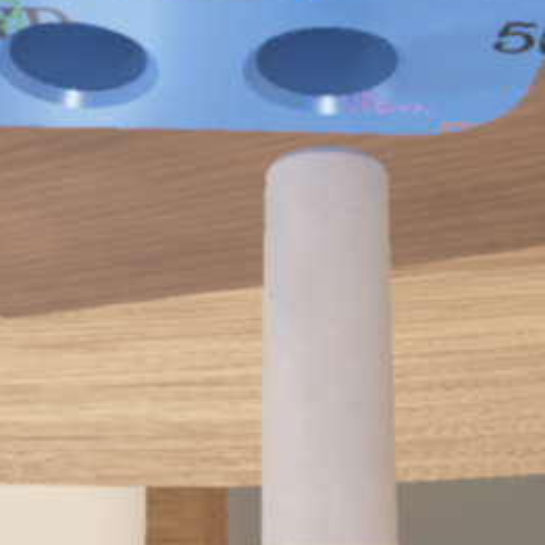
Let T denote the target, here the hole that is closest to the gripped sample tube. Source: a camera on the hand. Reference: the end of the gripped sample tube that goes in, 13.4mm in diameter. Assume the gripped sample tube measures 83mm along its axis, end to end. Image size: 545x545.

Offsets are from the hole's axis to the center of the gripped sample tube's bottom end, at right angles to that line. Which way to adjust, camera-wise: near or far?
Near.
